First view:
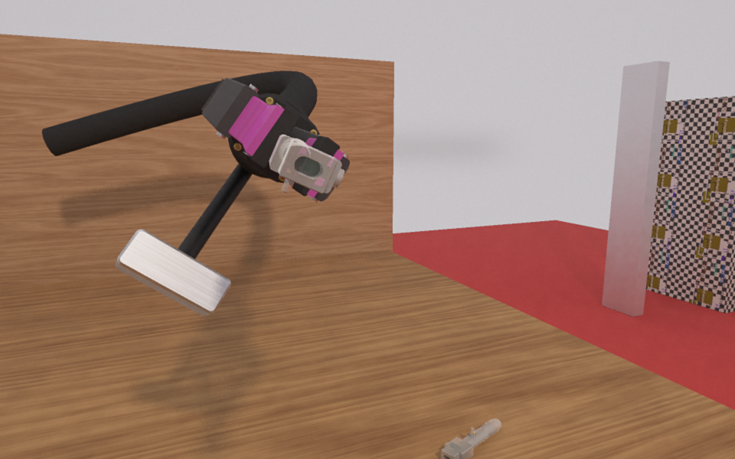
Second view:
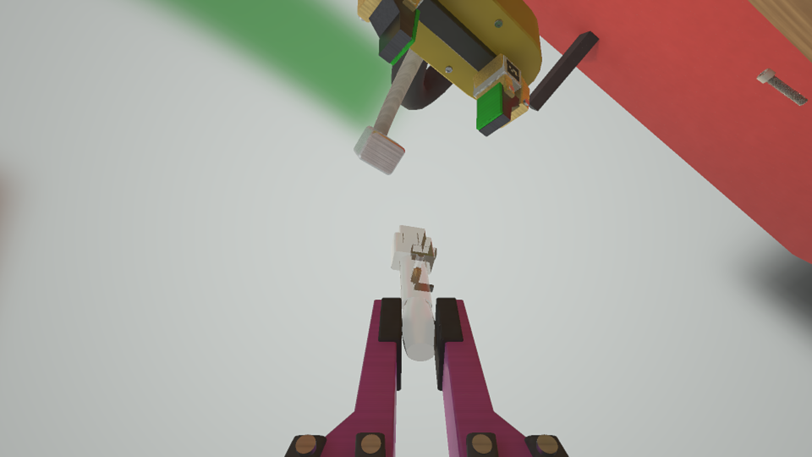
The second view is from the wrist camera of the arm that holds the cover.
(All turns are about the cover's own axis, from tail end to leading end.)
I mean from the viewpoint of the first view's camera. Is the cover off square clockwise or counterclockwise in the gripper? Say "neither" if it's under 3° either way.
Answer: Counterclockwise
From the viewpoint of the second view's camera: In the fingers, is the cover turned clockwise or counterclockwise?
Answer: Clockwise
